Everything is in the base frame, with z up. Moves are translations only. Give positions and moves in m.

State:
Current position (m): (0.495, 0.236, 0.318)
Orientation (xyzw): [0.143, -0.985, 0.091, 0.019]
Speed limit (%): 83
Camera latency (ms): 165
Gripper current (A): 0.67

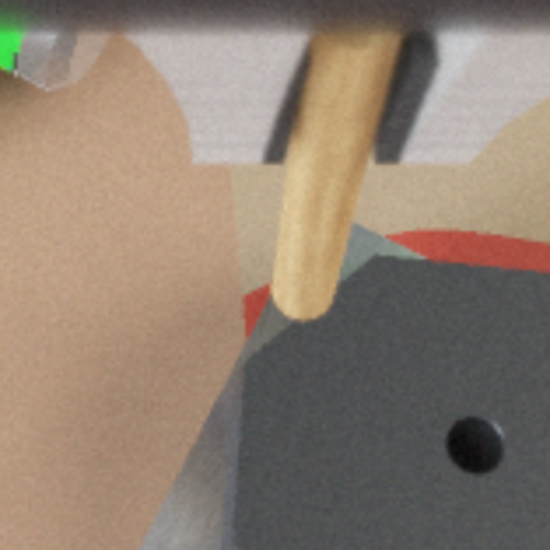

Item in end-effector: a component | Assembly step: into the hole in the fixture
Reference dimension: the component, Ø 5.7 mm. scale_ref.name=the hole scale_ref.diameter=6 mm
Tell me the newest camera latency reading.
165 ms
